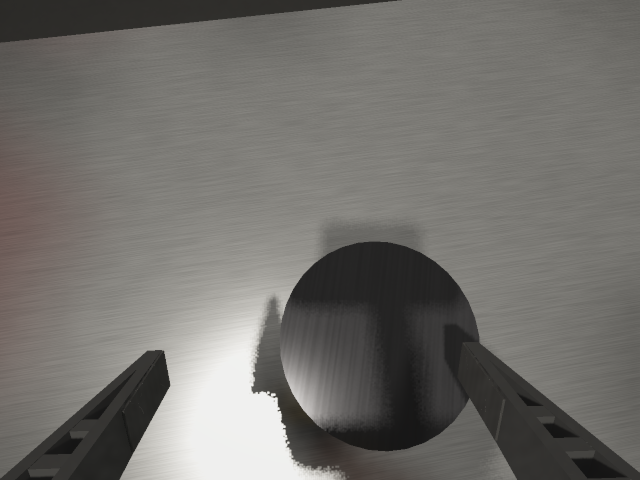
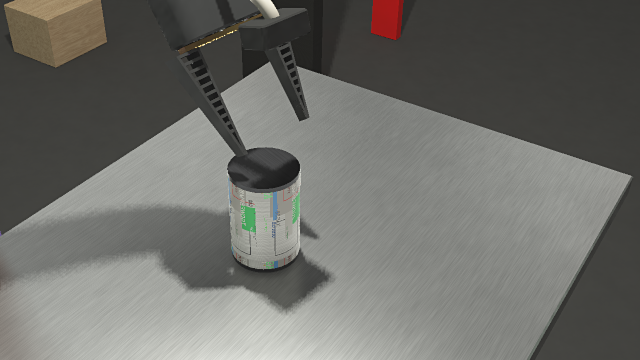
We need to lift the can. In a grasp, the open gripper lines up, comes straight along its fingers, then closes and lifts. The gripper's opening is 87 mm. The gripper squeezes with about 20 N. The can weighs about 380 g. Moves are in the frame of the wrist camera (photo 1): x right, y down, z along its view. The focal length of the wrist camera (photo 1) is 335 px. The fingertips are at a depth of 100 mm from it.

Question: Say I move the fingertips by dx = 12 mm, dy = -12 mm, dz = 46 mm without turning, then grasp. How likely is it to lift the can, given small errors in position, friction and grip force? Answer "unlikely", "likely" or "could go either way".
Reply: unlikely

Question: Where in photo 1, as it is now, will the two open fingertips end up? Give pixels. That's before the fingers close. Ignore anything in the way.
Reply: [243, 298] and [442, 293]
